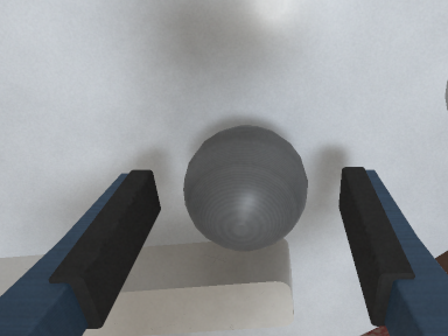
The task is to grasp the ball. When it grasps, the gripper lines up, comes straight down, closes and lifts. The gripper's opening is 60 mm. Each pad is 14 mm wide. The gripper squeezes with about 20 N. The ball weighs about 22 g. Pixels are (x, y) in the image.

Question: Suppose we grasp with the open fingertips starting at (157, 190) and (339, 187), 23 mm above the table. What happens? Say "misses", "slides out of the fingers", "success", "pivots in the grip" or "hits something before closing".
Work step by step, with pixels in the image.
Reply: Way in: clear.
The fingers overlap it by 18 mm from their tips.
Width at the pads: 39 mm
Once gripped, the pads press on it about 10° from head-on.
Weight: about 22 g
Center of mass: (246, 186), 1 mm horizontally from the middle of where it's gripped
The pads can hold that.
Answer: success
